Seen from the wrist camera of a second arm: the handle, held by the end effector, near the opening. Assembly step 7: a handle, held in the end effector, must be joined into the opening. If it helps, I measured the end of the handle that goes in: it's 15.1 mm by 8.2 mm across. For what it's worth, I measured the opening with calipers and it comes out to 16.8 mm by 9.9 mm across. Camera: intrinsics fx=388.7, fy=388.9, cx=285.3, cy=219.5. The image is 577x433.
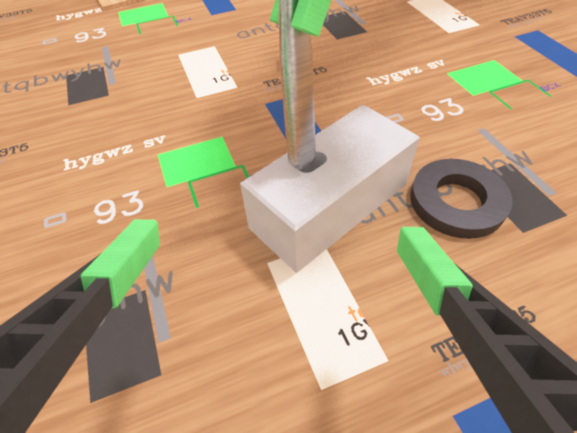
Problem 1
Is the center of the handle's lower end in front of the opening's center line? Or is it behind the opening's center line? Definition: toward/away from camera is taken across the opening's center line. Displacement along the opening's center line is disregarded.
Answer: In front

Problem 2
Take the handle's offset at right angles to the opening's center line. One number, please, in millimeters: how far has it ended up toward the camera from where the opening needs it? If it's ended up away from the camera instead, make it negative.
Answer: +4 mm

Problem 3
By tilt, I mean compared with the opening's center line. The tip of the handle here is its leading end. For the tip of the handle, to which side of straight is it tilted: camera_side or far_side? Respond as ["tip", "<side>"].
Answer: ["tip", "camera_side"]

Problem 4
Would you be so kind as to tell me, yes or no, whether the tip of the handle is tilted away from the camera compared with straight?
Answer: No

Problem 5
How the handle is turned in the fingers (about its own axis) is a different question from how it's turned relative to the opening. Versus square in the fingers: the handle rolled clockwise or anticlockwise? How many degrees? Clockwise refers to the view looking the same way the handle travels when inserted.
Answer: Anticlockwise, 10 degrees

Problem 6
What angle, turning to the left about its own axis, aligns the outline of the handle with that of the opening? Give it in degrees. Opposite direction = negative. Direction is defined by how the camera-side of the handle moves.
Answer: 2

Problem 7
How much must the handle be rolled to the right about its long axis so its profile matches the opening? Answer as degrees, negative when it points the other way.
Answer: -2

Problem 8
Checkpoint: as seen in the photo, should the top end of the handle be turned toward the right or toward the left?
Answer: right

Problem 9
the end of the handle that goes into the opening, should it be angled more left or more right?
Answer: left

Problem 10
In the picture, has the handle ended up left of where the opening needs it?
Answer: Yes
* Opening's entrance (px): (311, 162)
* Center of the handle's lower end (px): (302, 164)
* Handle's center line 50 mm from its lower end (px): (296, 55)
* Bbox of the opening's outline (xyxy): [296, 151, 327, 172]
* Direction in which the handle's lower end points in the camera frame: [0.08, 0.78, 0.62]
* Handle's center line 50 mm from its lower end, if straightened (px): (301, 68)
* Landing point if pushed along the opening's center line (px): (302, 167)
